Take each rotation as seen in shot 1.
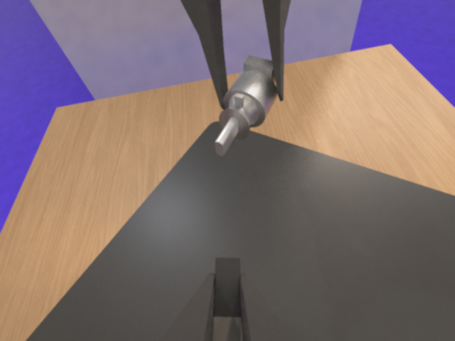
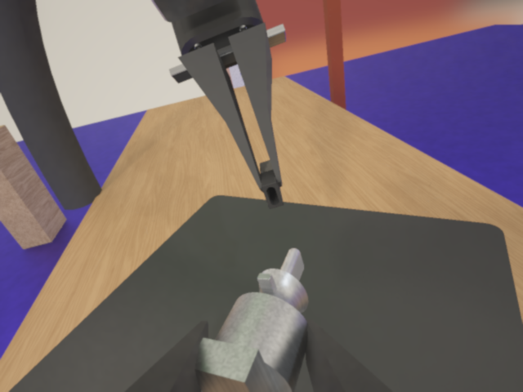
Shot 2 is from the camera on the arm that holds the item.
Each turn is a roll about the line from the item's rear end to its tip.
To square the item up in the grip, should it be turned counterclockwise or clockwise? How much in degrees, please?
counterclockwise, 18°
